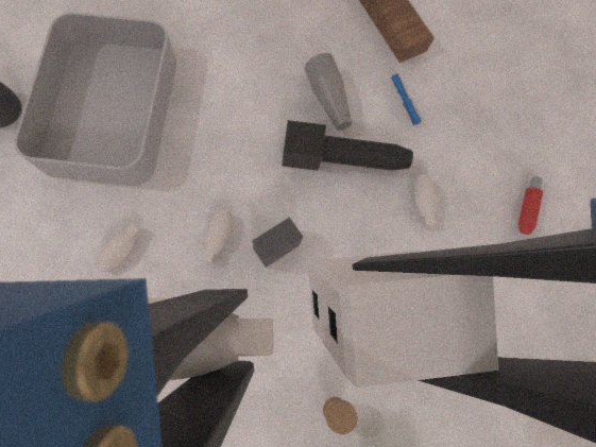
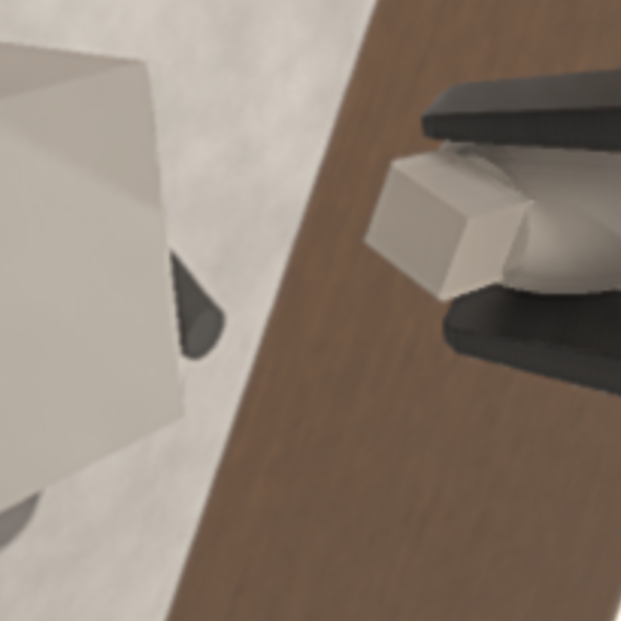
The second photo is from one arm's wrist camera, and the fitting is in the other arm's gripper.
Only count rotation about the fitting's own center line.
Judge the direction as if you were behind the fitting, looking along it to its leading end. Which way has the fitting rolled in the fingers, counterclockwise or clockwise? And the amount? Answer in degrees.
counterclockwise, 23.5 deg
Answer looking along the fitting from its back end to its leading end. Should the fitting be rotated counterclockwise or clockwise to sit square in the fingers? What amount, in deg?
clockwise, 23.5 deg
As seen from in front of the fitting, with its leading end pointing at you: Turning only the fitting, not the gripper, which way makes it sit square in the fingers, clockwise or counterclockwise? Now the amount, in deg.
counterclockwise, 23.5 deg
